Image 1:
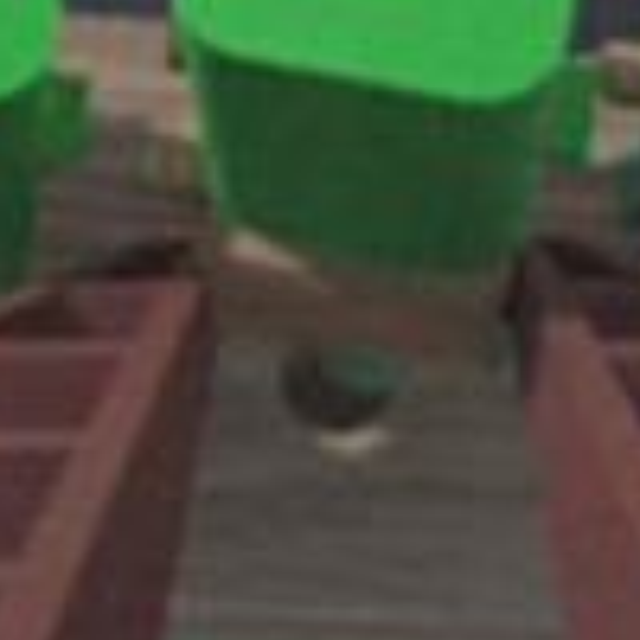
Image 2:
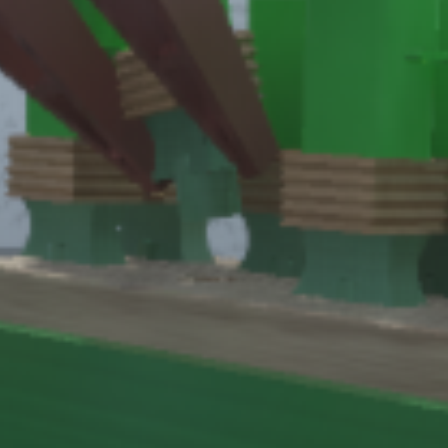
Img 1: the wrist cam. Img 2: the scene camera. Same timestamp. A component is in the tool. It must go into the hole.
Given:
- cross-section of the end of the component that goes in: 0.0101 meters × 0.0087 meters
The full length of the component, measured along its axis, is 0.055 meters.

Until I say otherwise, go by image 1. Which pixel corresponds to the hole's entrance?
(335, 380)
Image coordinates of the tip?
(369, 336)
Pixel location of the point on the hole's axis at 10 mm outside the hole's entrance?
(354, 323)
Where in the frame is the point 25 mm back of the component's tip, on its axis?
(370, 202)
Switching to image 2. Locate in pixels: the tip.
(208, 220)
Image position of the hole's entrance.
(204, 278)
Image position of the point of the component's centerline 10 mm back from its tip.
(199, 158)
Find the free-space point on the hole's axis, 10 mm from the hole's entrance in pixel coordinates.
(207, 217)
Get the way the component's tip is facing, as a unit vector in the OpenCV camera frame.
[0.14, 0.99, 0.04]
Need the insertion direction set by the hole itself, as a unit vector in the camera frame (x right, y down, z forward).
[-0.05, 1.00, 0.07]
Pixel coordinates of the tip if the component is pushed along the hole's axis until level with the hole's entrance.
(205, 279)
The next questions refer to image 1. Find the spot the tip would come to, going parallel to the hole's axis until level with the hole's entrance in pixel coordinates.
(350, 391)
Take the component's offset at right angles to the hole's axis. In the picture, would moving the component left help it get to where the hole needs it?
Yes
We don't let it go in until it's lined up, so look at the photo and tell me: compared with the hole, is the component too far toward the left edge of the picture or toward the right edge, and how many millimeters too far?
Toward the right edge, 1.4 mm
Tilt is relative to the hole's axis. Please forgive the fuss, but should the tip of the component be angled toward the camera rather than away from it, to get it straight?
Yes
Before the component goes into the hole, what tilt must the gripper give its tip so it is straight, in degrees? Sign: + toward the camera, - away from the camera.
+8°
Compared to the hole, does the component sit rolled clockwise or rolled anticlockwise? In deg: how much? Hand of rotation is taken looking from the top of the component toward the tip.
clockwise, 12 degrees
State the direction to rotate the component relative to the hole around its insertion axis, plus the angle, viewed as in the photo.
counterclockwise, 12°
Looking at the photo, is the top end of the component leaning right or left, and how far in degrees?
Left, 7°
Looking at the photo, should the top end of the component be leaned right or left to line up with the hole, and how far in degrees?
Right, 7°
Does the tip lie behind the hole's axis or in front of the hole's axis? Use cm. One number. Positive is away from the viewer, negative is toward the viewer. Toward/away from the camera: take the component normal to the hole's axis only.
-0.04
